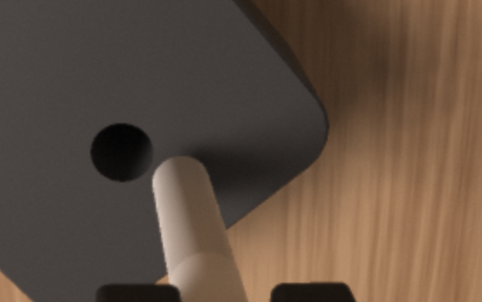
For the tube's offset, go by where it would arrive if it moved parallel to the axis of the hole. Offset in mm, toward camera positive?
-3.1 mm
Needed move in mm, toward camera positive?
3.1 mm
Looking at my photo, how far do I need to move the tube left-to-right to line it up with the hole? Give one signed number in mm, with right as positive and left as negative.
-8.7 mm
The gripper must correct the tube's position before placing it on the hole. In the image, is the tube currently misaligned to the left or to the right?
To the right
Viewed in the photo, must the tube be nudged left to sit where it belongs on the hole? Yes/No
Yes
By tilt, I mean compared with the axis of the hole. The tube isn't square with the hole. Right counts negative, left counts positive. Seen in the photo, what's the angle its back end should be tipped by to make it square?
4°
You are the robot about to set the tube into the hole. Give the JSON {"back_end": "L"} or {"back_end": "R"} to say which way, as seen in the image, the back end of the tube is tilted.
{"back_end": "R"}
